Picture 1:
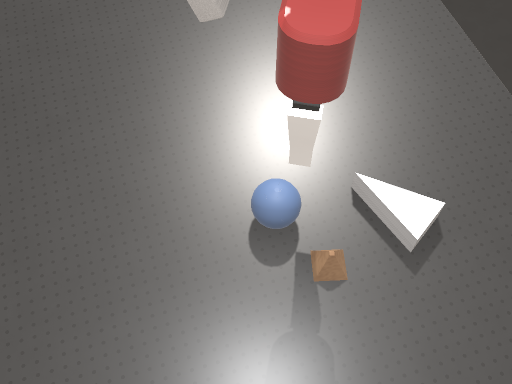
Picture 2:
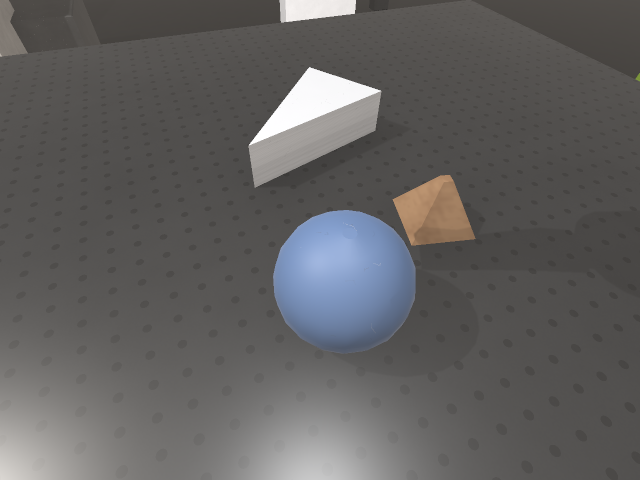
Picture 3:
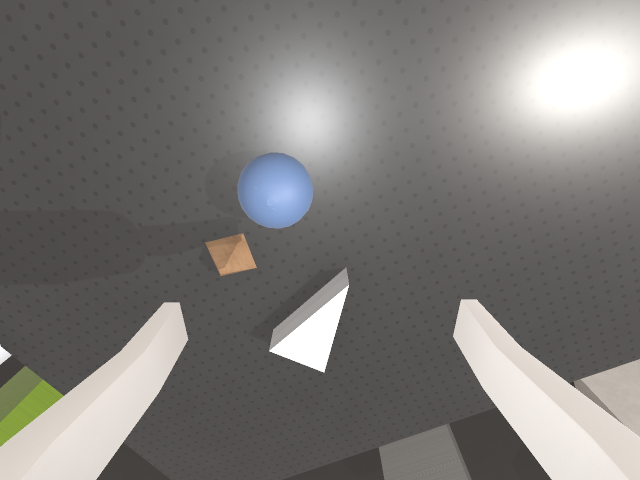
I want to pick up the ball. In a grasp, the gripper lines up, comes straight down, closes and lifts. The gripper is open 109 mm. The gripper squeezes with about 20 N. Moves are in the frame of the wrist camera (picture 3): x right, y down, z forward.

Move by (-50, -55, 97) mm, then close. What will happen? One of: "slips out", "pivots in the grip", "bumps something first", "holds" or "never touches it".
holds

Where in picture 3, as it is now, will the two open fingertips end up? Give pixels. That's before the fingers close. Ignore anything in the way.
(174, 208) and (326, 207)

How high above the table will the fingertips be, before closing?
32 mm

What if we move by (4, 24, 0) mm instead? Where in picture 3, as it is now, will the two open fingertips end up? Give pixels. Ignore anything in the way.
(194, 382) and (466, 379)

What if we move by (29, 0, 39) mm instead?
(272, 301) and (478, 298)
